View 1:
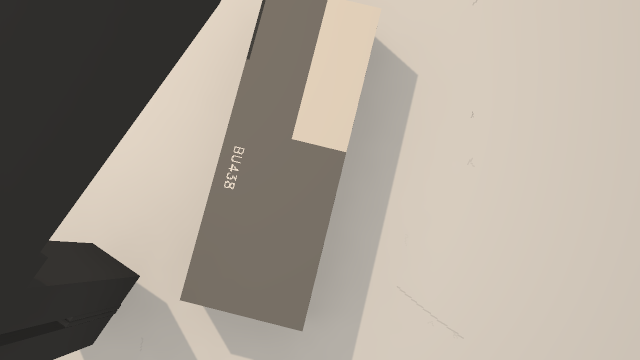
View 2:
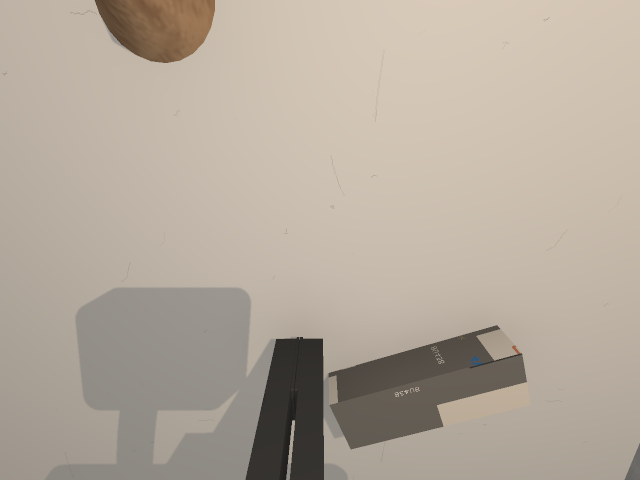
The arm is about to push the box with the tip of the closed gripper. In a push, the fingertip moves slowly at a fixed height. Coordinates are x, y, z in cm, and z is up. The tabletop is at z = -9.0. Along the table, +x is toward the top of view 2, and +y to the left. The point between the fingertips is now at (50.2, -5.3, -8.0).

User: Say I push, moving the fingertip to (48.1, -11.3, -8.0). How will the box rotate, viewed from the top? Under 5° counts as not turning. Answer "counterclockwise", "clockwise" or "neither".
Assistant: counterclockwise

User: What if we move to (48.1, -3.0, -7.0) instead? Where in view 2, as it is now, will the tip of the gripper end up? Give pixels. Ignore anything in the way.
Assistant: (259, 393)
